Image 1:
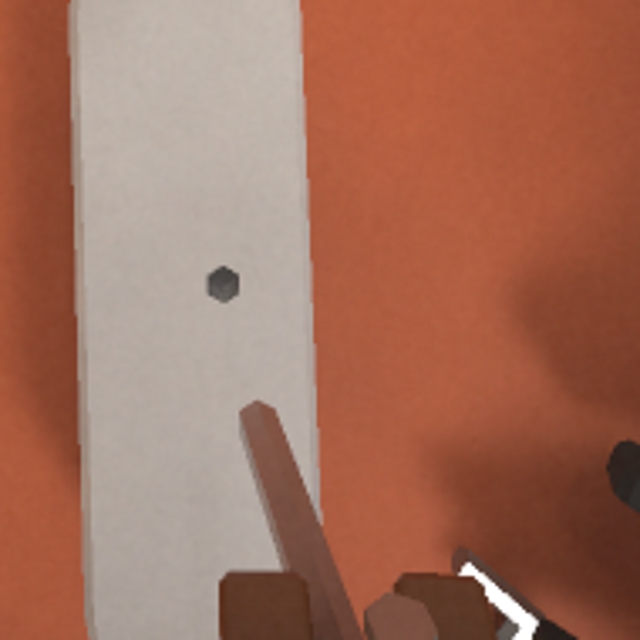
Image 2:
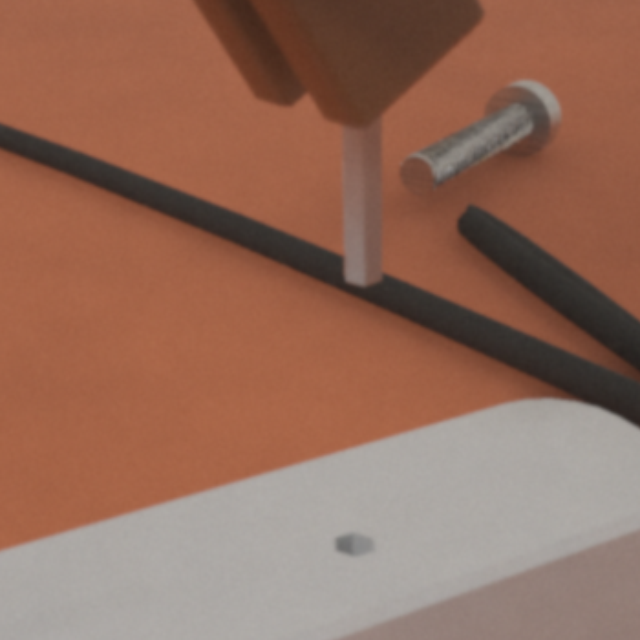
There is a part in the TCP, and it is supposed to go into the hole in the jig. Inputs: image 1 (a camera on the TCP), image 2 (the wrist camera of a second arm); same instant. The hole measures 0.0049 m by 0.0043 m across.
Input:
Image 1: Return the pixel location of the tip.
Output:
(256, 418)
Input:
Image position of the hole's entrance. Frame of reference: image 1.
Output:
(223, 284)
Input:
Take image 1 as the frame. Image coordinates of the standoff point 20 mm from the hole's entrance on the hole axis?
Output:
(241, 358)
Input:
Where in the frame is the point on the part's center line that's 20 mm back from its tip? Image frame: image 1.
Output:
(315, 587)
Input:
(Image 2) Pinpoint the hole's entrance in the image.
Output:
(354, 544)
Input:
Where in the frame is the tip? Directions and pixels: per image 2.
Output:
(363, 277)
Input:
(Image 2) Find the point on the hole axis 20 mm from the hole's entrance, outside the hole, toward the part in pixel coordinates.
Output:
(360, 383)
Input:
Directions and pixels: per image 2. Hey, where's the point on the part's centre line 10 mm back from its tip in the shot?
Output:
(362, 187)
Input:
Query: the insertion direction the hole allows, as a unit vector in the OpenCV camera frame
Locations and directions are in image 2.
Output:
[0.01, 0.90, 0.43]
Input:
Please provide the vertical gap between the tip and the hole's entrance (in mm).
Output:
32.0 mm
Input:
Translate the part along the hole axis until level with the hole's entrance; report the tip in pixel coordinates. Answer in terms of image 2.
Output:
(354, 544)
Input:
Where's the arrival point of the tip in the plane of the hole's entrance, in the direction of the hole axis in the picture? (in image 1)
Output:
(223, 285)
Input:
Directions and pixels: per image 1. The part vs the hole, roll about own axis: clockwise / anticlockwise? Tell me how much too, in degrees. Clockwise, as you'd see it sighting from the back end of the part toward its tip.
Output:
0°
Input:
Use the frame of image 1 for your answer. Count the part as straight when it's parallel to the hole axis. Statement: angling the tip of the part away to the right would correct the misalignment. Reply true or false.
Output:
true
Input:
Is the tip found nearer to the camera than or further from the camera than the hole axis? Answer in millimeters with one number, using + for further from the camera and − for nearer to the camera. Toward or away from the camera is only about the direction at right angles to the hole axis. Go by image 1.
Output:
+0.1
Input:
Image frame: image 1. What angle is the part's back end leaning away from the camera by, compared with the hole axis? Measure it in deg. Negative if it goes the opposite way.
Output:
+7
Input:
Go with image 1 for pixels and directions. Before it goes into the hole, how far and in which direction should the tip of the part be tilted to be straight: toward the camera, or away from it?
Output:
7° away from the camera
